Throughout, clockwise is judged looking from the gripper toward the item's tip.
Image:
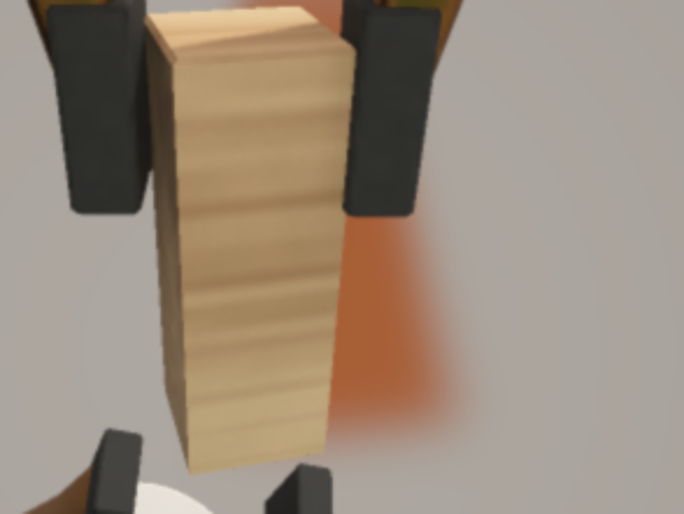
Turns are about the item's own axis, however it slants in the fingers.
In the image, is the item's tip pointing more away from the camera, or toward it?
away
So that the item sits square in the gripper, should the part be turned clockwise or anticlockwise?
clockwise
